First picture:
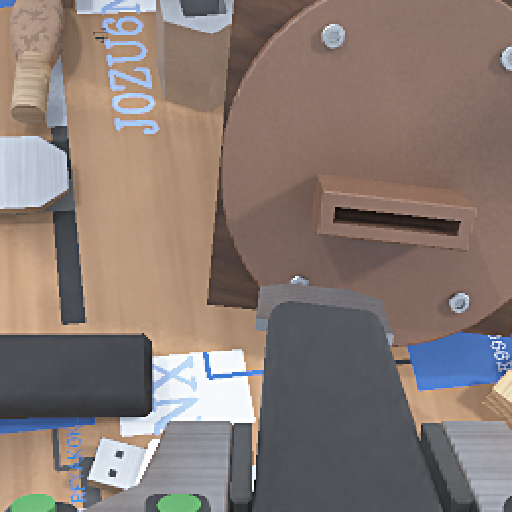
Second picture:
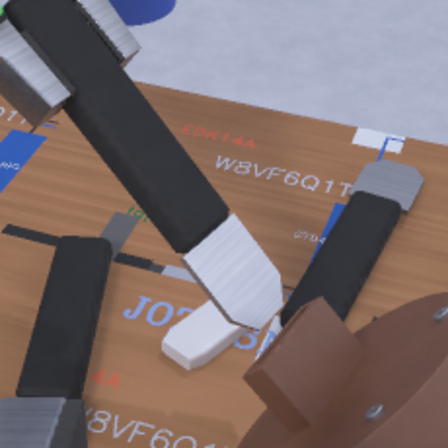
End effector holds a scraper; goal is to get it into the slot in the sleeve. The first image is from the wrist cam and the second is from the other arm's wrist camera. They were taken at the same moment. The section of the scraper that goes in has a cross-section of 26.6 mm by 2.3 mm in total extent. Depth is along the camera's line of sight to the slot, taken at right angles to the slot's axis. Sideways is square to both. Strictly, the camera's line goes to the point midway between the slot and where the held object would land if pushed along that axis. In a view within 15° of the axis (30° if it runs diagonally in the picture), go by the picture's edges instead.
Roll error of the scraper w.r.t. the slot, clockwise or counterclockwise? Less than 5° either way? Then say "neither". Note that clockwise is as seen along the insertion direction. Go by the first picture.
neither
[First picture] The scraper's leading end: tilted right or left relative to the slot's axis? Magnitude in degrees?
1° right
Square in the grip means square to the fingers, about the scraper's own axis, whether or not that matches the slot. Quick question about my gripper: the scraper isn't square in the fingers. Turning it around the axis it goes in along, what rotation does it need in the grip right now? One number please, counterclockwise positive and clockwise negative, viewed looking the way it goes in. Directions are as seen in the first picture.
6°
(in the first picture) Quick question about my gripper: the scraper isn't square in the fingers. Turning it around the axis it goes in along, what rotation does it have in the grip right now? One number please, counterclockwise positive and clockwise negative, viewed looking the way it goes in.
-6°
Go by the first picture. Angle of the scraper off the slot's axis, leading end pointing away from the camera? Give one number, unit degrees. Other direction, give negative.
2
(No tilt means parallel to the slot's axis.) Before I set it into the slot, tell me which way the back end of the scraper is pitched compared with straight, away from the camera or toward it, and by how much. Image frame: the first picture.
Toward the camera by 2°
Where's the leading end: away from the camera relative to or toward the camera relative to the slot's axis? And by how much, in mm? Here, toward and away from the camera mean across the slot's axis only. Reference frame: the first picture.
6 mm away
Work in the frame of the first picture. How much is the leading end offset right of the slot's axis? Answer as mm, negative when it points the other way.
-21
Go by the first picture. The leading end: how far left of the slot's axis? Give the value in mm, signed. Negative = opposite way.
21
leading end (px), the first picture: [319, 288]
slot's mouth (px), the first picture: [396, 221]
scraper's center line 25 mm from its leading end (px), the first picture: [323, 321]
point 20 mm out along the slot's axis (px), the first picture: [411, 243]
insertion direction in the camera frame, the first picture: [0.00, -0.43, 0.90]
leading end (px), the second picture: [270, 318]
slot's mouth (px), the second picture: [282, 335]
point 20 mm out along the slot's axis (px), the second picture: [236, 281]
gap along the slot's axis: 2 mm
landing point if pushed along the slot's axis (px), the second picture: [274, 322]
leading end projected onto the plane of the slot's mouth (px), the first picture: [318, 286]
